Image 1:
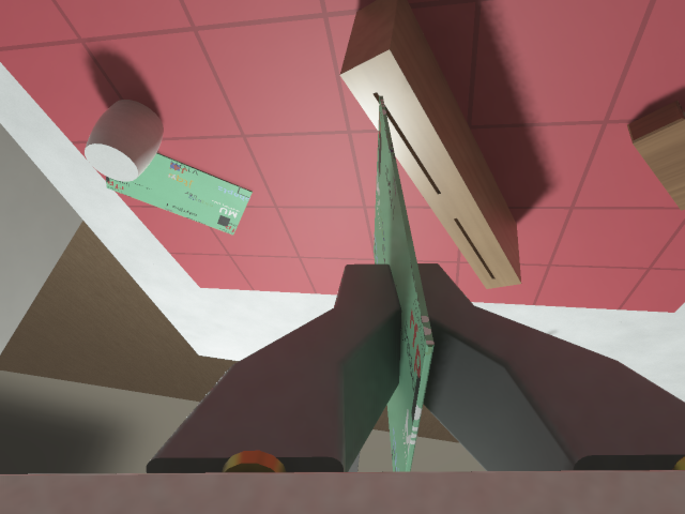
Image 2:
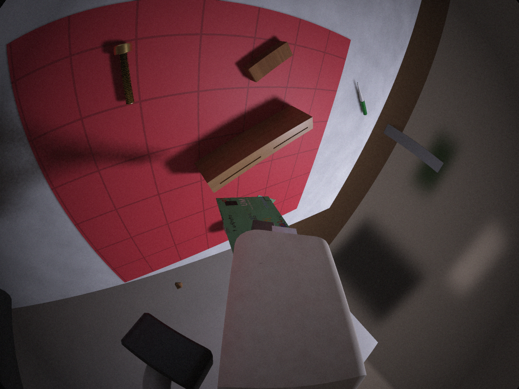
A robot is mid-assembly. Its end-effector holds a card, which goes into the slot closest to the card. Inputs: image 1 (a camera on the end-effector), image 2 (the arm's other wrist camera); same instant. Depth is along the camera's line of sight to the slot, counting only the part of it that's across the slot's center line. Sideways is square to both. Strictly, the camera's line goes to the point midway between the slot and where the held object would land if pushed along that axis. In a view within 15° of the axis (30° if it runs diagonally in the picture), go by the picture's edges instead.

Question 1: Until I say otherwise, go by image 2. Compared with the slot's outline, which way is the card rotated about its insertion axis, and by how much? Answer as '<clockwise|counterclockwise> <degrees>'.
clockwise 31
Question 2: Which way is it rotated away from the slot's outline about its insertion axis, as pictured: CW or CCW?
CW
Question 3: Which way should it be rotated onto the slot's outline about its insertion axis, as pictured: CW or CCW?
CCW
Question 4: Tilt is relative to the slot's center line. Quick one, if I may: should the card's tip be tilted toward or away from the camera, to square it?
Toward
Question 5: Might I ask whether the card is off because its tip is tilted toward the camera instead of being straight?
No
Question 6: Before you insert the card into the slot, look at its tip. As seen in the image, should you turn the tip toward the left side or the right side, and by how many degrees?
The left side, 7 degrees
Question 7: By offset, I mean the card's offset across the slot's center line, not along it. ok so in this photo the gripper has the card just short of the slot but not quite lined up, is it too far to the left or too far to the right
too far to the left
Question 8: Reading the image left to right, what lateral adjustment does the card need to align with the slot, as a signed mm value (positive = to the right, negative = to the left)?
+17 mm
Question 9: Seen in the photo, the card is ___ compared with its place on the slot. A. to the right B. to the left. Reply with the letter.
B
